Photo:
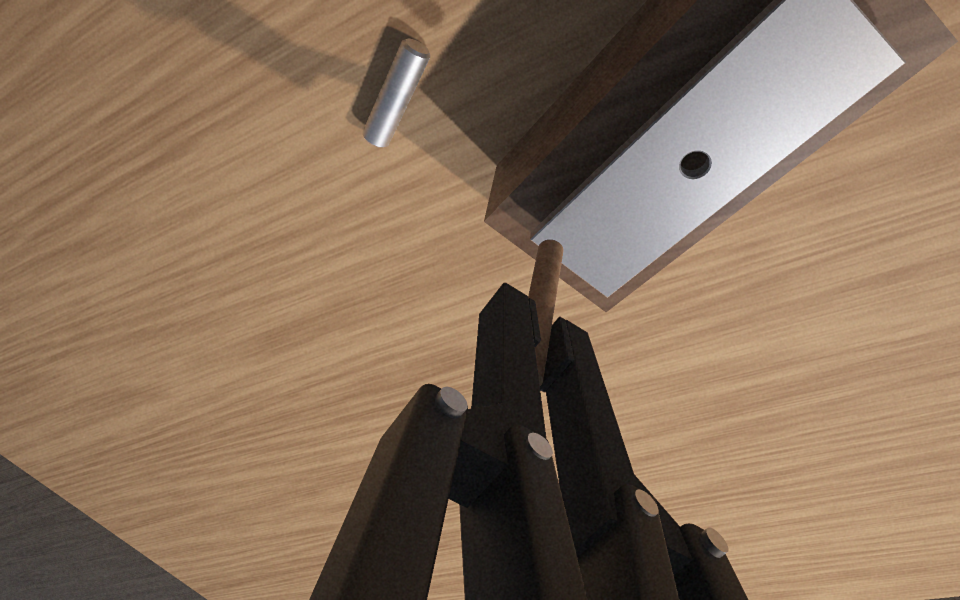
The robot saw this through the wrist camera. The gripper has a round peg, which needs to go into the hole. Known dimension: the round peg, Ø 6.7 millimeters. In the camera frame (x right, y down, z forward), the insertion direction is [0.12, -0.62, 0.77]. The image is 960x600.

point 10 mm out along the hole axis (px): (701, 184)
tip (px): (550, 249)
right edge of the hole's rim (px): (709, 163)
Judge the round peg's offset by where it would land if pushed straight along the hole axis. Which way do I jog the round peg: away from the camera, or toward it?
toward
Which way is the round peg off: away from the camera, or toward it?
away
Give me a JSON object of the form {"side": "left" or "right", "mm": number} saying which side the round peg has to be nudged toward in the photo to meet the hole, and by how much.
{"side": "right", "mm": 38}
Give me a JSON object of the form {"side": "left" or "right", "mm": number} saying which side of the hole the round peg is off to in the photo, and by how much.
{"side": "left", "mm": 38}
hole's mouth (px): (695, 165)
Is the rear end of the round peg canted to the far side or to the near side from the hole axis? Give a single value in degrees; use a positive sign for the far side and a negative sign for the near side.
3
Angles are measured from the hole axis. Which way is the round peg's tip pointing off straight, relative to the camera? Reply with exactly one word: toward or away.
toward
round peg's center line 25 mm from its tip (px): (539, 314)
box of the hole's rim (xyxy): [680, 152, 709, 177]
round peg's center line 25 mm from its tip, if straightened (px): (546, 309)
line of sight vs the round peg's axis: 38°
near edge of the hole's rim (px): (695, 152)
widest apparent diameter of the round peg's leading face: 25 px
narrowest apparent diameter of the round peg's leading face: 20 px
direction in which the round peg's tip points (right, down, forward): [0.19, -0.67, 0.72]
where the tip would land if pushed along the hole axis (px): (552, 229)
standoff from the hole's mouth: 10 mm
